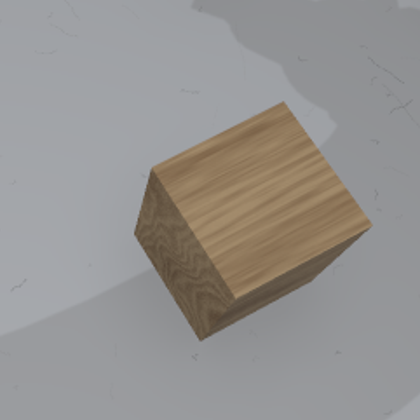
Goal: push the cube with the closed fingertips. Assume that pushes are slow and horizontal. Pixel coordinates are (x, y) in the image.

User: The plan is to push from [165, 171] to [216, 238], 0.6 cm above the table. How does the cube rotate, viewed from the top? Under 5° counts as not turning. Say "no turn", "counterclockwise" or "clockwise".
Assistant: no turn
